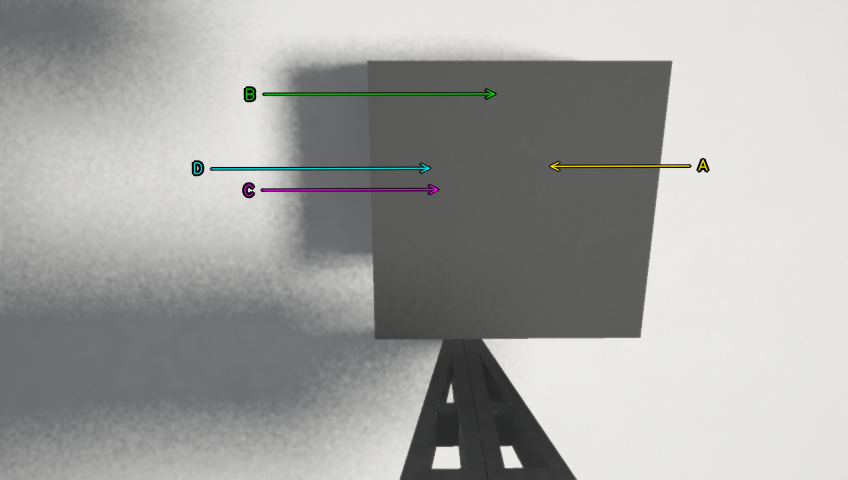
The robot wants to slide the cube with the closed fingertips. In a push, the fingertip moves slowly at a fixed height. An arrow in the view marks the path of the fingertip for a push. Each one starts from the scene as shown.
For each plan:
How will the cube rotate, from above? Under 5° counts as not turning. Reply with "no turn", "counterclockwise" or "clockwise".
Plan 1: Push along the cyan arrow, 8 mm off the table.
no turn
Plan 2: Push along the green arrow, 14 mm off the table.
clockwise
